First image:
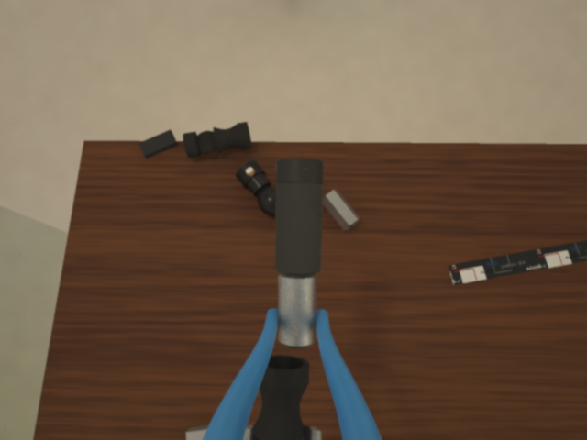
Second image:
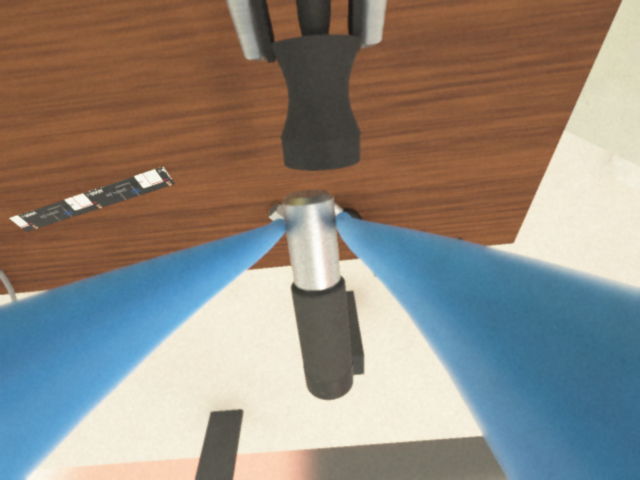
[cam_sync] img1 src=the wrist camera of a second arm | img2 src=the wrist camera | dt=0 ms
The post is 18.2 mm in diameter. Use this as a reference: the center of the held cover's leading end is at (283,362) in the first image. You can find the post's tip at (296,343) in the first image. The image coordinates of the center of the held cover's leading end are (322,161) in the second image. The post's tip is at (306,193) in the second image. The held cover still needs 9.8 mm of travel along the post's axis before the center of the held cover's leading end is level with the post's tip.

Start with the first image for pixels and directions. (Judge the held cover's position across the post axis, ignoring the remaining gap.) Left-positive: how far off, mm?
6 mm
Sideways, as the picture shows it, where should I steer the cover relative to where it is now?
Further right
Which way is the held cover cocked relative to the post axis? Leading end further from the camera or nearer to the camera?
Further
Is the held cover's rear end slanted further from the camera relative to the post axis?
No
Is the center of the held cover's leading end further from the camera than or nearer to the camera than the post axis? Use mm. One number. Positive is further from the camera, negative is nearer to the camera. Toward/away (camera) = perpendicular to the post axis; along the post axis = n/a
1
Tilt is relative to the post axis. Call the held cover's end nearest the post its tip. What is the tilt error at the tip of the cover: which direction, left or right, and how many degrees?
Right, 3°
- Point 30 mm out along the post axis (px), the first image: (296,403)
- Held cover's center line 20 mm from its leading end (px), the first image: (280,404)
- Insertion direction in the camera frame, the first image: [0.01, -1.00, -0.07]
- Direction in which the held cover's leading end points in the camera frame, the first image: [0.06, -1.00, 0.04]
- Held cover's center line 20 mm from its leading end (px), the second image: (318,93)
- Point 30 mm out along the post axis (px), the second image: (294,95)
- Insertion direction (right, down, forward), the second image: [0.10, 0.92, 0.38]
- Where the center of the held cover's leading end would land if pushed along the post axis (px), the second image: (325,191)
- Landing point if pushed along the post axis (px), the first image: (283,342)
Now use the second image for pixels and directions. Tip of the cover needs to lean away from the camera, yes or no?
No
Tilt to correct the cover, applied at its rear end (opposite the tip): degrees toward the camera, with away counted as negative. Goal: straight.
-7°
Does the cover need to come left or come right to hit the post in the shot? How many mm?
Left, 6 mm
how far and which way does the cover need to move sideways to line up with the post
6 mm left
